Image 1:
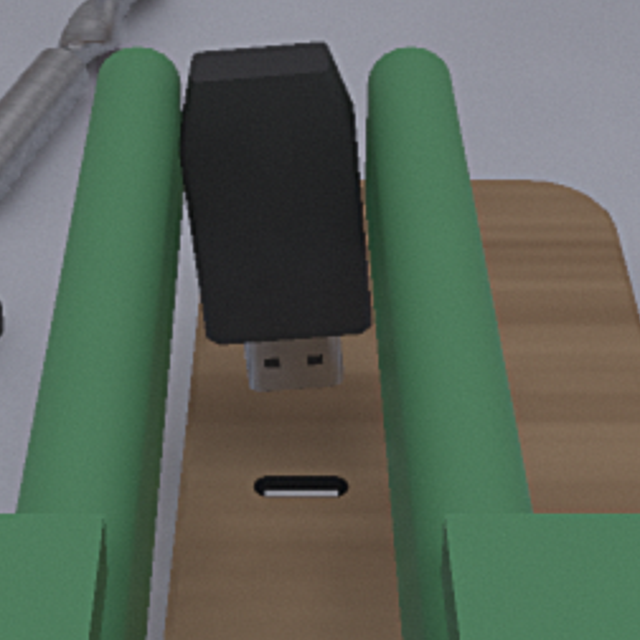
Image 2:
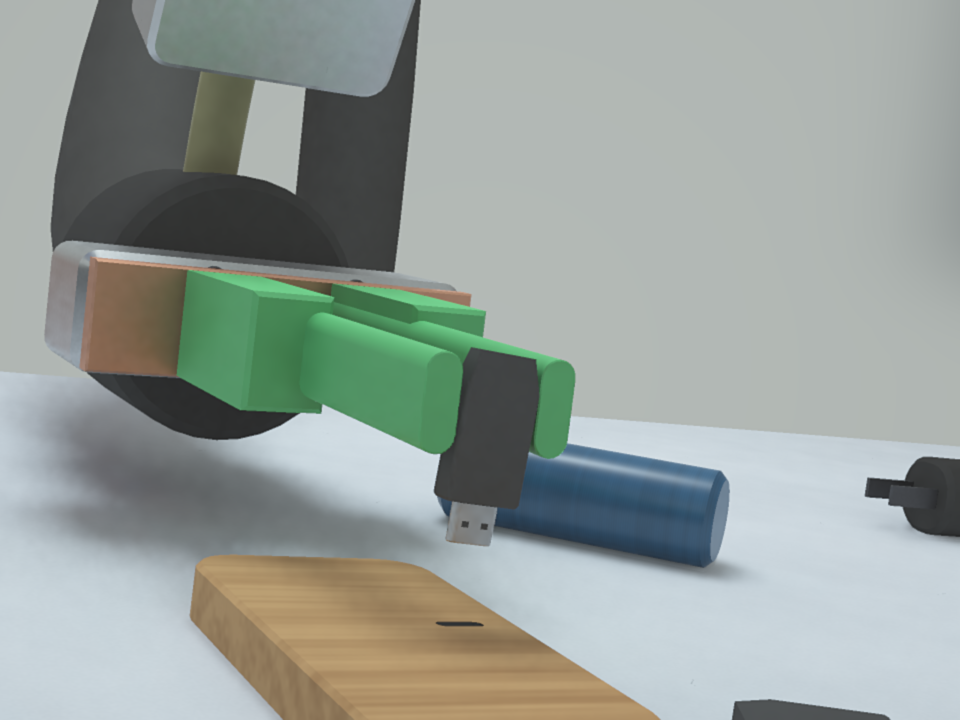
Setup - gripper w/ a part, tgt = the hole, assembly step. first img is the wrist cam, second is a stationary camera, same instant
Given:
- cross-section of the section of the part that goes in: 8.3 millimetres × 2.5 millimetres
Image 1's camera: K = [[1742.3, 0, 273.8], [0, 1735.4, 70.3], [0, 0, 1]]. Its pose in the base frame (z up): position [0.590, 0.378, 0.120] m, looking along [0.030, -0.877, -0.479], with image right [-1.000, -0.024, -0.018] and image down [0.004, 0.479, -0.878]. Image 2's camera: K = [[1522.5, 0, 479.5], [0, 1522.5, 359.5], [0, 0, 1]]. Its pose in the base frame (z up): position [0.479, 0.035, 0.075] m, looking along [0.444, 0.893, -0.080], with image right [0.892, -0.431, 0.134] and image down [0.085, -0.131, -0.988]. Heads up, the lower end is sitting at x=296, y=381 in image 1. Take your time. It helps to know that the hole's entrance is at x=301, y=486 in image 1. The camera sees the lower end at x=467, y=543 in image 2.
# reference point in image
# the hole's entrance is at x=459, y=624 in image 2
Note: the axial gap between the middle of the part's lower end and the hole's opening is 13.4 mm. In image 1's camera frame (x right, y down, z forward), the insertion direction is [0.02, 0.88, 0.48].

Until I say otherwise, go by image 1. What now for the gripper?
Swing the part's top 4° right, pivoting on its lower end. Shift the part 1.6 mm away from the camera. Then push it straight in.
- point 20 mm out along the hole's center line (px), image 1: x=298, y=308
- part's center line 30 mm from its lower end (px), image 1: x=262, y=87
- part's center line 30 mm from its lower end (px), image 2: x=501, y=367
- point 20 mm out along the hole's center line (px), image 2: x=475, y=506
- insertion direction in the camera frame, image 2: [-0.13, 0.99, 0.08]
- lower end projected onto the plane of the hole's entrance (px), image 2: x=457, y=621
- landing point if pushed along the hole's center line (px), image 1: x=298, y=498
